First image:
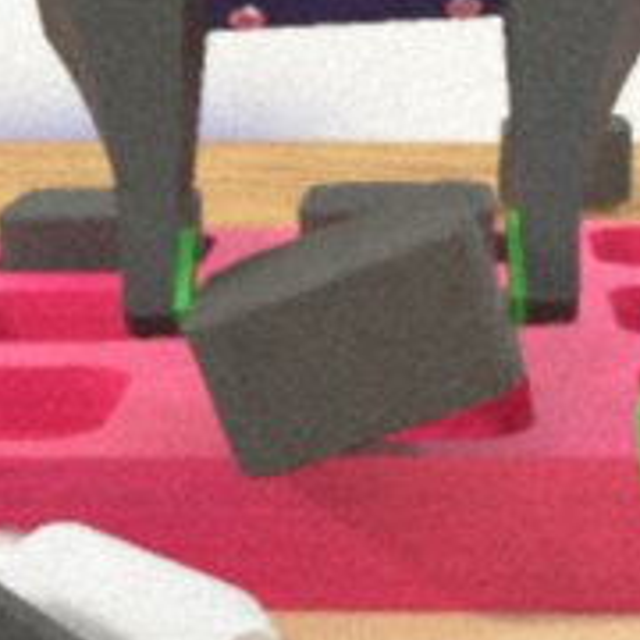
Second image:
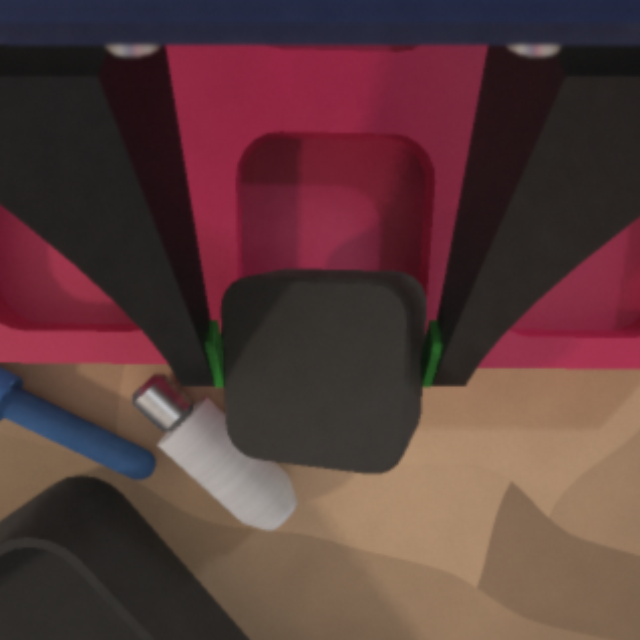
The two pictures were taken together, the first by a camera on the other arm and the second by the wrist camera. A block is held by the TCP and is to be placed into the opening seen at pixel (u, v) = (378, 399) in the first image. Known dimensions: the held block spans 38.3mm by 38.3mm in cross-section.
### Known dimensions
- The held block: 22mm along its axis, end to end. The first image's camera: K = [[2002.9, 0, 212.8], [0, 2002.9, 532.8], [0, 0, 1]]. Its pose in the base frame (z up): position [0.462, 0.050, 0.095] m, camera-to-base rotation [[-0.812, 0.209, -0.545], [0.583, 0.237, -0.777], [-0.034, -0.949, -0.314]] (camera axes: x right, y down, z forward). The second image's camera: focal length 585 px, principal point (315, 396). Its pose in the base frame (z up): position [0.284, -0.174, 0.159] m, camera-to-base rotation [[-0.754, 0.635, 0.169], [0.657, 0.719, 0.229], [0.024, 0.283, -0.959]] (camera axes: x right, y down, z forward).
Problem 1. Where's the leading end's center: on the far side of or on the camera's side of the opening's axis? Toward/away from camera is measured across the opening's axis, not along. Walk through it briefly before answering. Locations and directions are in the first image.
Leading end at (383, 401), opening at (378, 399)
Gap along the axis ≈ 6.4 mm
Pushed straight in, it lands at (384, 447)
Its miss has a component of 48.7 px towards the camera
Scale that way ≈ 1.9 px/mm
Offset = 48.7 / 1.9 = 25.6 mm
So: camera's side

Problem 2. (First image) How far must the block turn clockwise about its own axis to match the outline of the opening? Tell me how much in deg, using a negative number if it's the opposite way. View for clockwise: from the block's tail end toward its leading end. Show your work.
Across its leading end, its midline runs from (253, 447) to (517, 354)
Matched to the opening, that would run from (254, 446) to (517, 354)
So it's rolled about 1° counterclockwise
So: 1

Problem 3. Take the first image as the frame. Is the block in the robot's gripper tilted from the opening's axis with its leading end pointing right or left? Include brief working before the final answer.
Leading end at (383, 401)
20 mm back along its center line: (330, 260)
If it were straight, that would be at (382, 250)
The difference has a component of 52.3 px left
At about 7.79 px/mm, that's 52.3 / 7.79 = 6.7 mm
Its tail end leans asin(6.7 / 20) = 20° that way, so its leading end points right
So: right

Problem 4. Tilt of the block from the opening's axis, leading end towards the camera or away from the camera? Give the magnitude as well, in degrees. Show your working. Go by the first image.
If it were straight, the block would be seen about 75° from end-on
It's seen about 76° from end-on
Its tail end leans 76 - 75 = 1° away from the camera, so its leading end points towards the camera
So: 1° towards
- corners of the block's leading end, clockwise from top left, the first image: (263, 411), (510, 322), (524, 389), (243, 488)
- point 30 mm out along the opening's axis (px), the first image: (376, 191)
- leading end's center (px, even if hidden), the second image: (340, 354)
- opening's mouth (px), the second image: (334, 238)
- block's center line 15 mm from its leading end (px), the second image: (320, 370)
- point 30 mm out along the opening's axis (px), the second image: (343, 242)
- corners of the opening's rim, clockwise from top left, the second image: (234, 130), (438, 134), (424, 335), (238, 333)
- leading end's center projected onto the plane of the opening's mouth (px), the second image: (338, 349)
